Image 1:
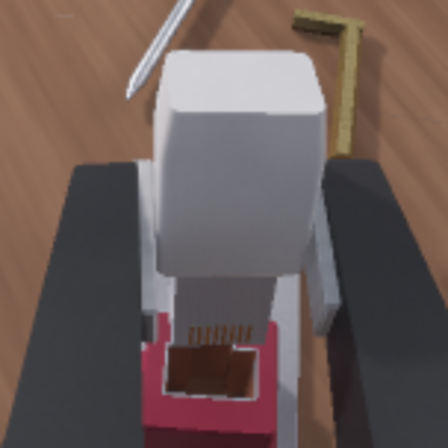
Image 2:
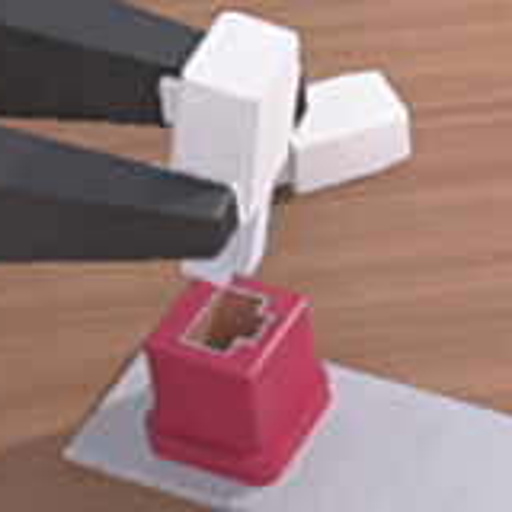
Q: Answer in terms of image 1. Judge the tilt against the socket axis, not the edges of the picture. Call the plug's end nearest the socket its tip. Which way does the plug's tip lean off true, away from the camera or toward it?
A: Toward

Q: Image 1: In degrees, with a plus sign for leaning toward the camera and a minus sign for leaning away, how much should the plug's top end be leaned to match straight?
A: +12°

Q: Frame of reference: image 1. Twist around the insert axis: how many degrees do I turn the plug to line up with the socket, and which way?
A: 6°, clockwise

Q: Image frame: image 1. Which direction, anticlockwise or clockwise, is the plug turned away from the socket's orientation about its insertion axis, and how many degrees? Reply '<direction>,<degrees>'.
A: anticlockwise,6
